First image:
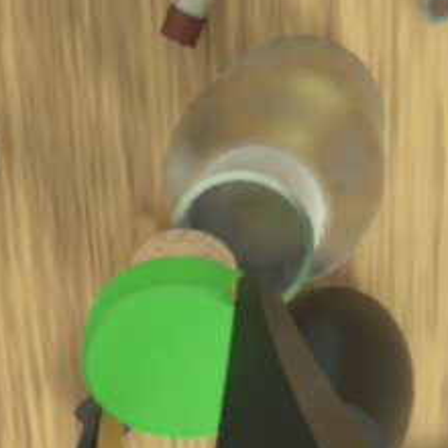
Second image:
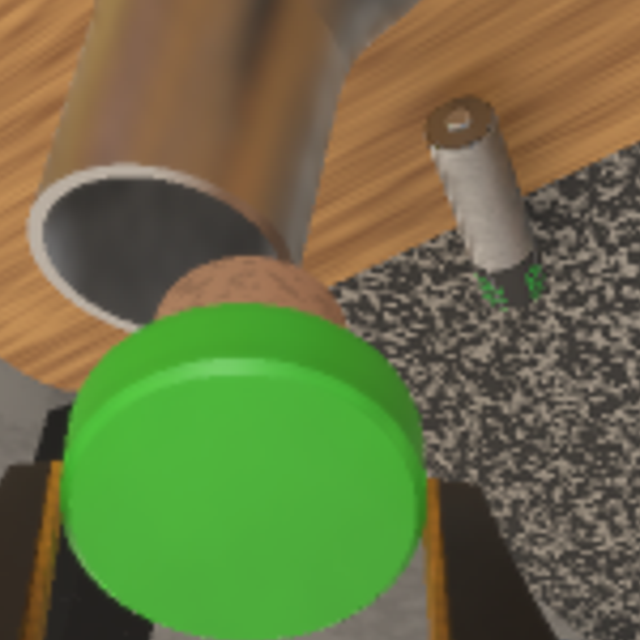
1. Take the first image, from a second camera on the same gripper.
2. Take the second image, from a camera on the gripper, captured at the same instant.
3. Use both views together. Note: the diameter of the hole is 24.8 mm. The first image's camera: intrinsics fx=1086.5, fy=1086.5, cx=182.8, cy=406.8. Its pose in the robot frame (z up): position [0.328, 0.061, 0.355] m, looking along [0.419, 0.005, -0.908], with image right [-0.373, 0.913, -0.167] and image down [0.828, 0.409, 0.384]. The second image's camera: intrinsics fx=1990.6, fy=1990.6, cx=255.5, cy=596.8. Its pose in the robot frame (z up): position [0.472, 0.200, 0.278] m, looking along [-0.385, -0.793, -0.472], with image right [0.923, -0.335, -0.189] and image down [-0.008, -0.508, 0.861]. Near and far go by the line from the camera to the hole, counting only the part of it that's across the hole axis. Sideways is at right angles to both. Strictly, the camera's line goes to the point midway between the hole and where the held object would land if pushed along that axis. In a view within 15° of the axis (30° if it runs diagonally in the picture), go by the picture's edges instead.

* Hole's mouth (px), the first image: [240, 245]
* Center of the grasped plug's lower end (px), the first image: [184, 274]
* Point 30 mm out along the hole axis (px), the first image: [218, 290]
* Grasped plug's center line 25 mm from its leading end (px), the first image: [180, 359]
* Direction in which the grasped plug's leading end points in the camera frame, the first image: [0.02, -0.67, 0.74]
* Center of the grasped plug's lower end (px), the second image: [250, 339]
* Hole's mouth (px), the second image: [161, 259]
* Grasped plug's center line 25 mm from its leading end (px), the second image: [243, 495]
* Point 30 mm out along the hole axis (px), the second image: [94, 506]
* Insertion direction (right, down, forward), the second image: [0.19, -0.86, 0.47]
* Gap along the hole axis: 5.1 mm
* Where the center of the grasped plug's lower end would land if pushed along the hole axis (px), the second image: [259, 300]
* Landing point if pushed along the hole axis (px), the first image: [188, 266]
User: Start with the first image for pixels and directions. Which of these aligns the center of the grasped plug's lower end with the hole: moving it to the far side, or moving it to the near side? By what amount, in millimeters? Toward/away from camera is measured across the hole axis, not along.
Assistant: Near side, 8.7 mm
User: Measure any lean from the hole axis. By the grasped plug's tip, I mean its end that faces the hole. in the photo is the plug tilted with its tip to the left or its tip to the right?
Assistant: left
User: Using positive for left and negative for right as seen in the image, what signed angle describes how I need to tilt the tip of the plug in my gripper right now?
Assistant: -15.8°
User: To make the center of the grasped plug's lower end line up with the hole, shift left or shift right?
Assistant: Right
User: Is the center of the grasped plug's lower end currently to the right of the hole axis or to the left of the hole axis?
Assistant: Left
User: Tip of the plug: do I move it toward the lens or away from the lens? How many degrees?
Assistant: Away from the lens, 14.1°
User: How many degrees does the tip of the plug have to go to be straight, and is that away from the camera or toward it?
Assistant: 14.1°, away from the camera
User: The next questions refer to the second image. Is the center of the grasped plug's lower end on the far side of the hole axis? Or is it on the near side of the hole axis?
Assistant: Far side
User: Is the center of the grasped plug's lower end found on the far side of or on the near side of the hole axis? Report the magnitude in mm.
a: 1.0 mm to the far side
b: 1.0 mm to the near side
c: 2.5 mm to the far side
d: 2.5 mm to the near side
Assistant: c
